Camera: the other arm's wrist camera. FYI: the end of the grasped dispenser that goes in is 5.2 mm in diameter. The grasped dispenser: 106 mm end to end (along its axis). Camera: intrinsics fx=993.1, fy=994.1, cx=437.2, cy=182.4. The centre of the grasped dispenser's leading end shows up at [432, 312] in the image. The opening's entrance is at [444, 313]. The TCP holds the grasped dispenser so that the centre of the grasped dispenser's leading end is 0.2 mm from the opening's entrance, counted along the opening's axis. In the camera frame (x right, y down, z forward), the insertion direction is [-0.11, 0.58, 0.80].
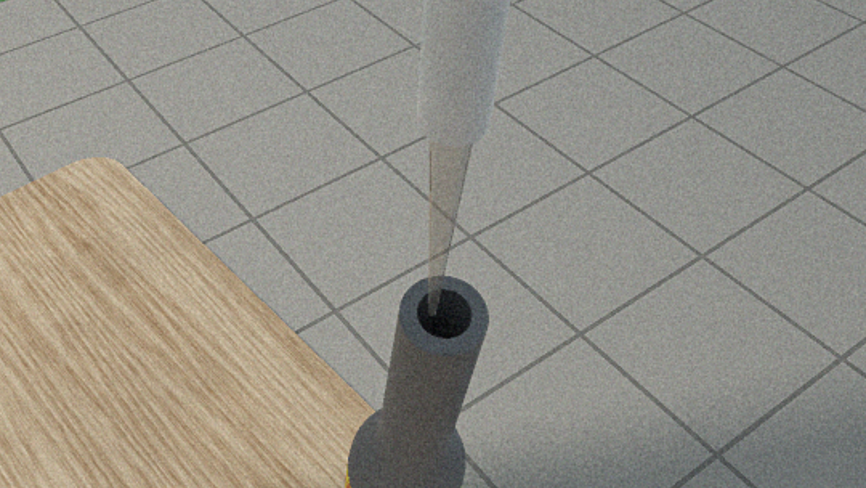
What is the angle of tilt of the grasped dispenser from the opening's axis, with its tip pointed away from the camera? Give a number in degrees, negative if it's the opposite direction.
1

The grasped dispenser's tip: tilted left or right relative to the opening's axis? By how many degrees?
right, 3 degrees

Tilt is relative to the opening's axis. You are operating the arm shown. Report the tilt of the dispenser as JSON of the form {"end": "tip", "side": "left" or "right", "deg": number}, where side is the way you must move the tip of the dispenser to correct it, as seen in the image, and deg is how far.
{"end": "tip", "side": "left", "deg": 3}

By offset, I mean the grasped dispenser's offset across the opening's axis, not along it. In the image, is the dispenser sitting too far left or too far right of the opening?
Left

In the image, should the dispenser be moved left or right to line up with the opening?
Right
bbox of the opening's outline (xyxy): [417, 289, 471, 338]
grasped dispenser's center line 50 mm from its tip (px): [457, 79]
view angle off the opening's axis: 29 degrees
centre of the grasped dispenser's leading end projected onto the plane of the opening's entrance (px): [432, 313]
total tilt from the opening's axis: 3 degrees
